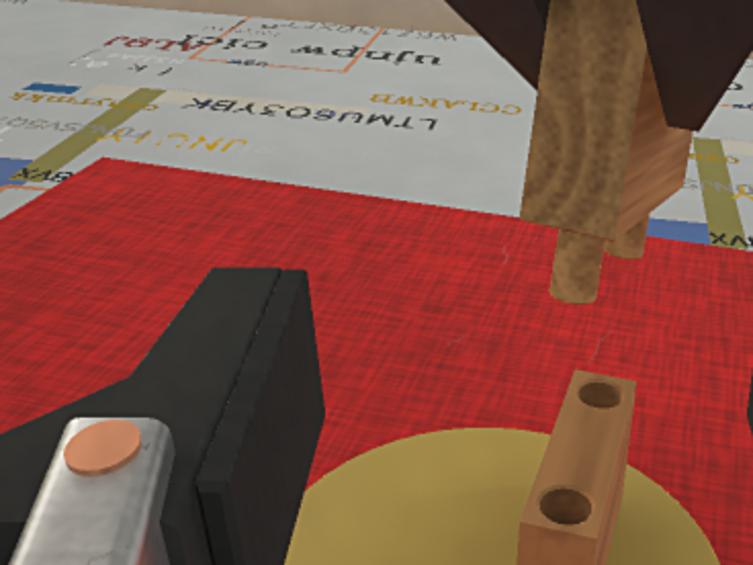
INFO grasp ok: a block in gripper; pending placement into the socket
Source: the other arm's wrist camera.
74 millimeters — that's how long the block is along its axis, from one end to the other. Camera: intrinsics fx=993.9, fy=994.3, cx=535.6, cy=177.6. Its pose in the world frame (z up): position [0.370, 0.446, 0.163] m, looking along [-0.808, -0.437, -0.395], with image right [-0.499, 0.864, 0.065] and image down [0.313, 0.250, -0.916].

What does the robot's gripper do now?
Swing the block's rear end 3 deg left and 12 deg towards the camera, pivoting on its bottom. Roll it 7 deg counterclockwise, as seen from its rear end. Move the block 11.3 mm towards the camera. Then push it straight in.
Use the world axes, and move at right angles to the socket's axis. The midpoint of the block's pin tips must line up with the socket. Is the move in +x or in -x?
+x
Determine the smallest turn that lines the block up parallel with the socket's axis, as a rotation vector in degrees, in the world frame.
[-2, 12, 0]
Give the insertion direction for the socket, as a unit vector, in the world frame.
[0.00, 0.00, -1.00]
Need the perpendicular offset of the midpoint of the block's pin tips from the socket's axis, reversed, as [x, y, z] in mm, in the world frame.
[10.2, 5.0, 0.0]
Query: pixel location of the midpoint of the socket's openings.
(584, 444)
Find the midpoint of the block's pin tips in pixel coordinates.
(599, 274)
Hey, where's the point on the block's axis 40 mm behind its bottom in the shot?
(631, 75)
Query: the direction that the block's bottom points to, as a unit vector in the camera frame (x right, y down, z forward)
[-0.14, 0.97, 0.20]
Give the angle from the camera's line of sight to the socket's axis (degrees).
52 deg
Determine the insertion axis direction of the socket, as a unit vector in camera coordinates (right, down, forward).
[-0.06, 0.92, 0.40]
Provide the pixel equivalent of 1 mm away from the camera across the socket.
3.1
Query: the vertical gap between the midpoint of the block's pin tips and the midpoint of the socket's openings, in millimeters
32.9 mm
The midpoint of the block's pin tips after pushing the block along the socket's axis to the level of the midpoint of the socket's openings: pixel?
(585, 410)
